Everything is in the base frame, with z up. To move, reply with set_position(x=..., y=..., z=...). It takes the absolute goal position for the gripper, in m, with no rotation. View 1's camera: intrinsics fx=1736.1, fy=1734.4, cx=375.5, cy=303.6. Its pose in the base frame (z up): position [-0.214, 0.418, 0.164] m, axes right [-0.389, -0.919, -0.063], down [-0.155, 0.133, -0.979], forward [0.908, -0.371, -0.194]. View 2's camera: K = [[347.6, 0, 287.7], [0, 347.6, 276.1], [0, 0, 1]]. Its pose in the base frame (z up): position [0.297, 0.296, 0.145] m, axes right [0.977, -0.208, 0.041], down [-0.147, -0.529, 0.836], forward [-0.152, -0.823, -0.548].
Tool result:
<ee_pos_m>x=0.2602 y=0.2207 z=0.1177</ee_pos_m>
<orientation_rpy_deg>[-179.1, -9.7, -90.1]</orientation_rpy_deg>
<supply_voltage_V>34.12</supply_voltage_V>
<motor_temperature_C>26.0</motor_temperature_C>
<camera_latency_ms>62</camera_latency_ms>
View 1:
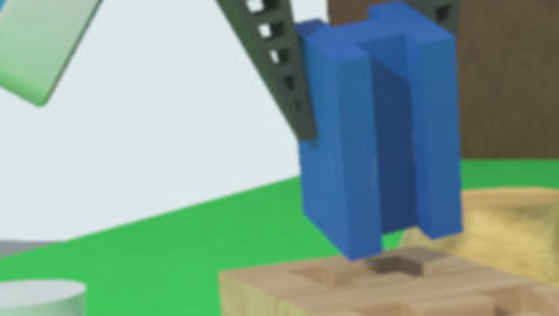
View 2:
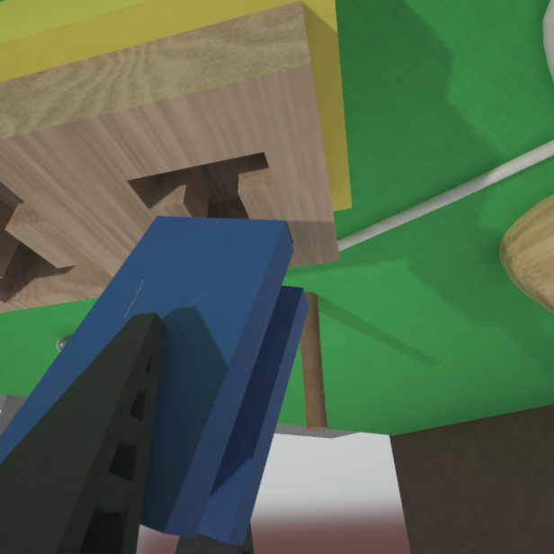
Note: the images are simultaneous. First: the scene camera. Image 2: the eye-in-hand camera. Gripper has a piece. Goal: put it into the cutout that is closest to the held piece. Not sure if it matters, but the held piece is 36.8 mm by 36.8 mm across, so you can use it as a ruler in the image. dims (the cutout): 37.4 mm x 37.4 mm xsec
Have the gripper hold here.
set_position(x=0.2602, y=0.2207, z=0.1177)

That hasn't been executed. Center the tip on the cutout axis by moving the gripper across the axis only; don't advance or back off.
set_position(x=0.2564, y=0.2284, z=0.1177)
